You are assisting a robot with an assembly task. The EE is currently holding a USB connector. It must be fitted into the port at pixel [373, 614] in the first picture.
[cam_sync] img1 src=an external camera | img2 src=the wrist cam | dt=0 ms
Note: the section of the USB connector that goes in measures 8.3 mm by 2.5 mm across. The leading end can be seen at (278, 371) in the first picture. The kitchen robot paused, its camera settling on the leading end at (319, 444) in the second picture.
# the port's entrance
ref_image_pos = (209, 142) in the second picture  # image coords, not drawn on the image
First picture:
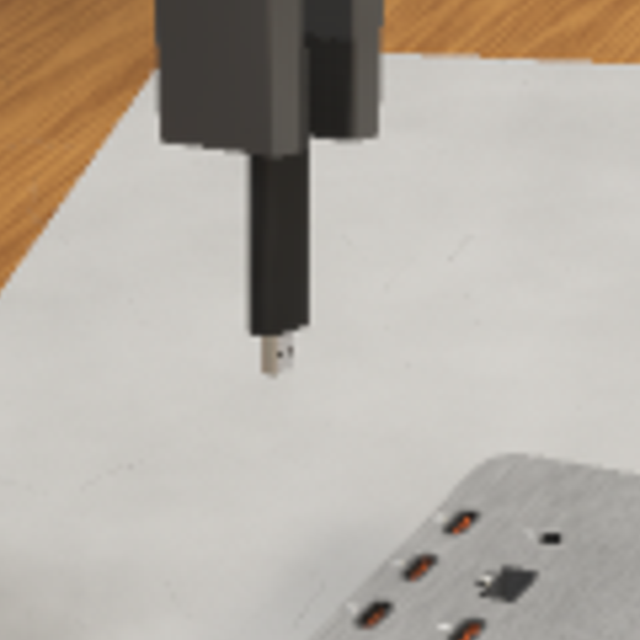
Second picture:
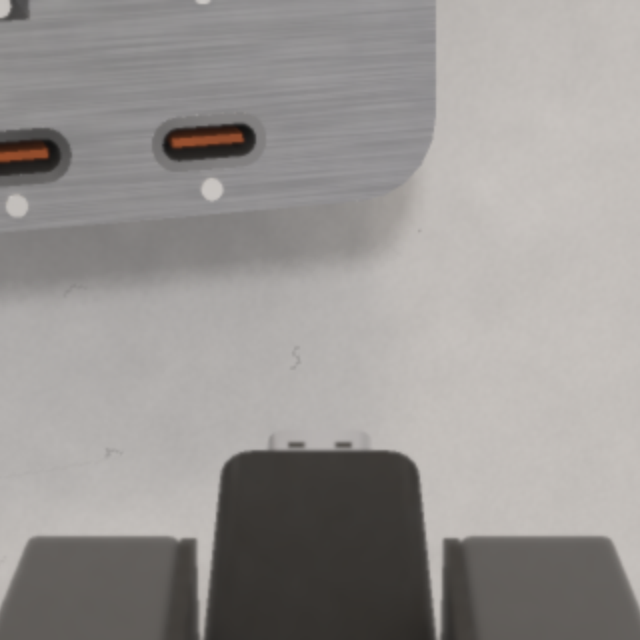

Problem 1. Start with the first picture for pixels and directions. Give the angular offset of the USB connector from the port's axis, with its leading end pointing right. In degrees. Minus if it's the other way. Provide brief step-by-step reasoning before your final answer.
Leading end at (278, 371)
30 mm back along its center line: (278, 189)
If it were straight, that would be at (261, 200)
The difference has a component of 18.2 px right
At about 6.24 px/mm, that's 18.2 / 6.24 = 2.9 mm
Its tail end leans asin(2.9 / 30) = 6° that way, so its leading end points left
Answer: -6
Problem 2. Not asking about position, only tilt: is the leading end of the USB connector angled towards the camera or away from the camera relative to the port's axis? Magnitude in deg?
13° towards
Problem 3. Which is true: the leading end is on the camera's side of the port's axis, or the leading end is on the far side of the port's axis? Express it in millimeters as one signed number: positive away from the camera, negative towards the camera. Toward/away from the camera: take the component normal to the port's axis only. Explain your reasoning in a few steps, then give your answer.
The first picture: leading end at (278, 371), port at (373, 614)
The second picture: leading end at (319, 444), port at (209, 142)
Let g be the gap along the axis, d the offset away from the first picture's camera, and s the offset to the right in the first picture
s ≈ -12.2 mm
In the first picture it looks 41.2 mm out along the axis: 0.87 g + 0.49 d + 0.01 s = 41.2
In the second picture it looks -9.8 mm across the axis (right is positive): -0.98 d + 0.2 s = -9.8
Solving: g = 43.3 mm, d = 7.5 mm
Answer: +7.5
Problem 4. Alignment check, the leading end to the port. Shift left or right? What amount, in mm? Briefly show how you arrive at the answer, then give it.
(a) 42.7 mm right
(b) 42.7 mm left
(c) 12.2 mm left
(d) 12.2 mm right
Leading end at (278, 371), port at (373, 614)
Gap along the axis ≈ 43.1 mm
Pushed straight in, it lands at (301, 598)
Its miss has a component of 70.6 px left
Scale that way ≈ 5.79 px/mm
Offset = 70.6 / 5.79 = 12.2 mm
Answer: d
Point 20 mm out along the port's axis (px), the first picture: (364, 511)
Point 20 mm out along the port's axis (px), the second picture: (256, 192)
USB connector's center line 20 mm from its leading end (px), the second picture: (319, 550)
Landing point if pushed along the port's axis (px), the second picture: (209, 293)
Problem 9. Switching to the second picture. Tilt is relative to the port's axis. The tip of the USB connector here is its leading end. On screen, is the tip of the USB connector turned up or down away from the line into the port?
up
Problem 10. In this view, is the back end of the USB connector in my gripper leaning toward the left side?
Yes
